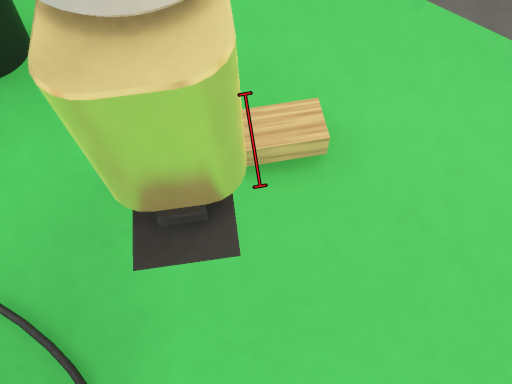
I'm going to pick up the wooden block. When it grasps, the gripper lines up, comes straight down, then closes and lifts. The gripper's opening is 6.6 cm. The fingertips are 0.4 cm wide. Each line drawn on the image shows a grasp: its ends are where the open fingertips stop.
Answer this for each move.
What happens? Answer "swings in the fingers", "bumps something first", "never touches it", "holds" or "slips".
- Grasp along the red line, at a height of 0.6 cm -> holds
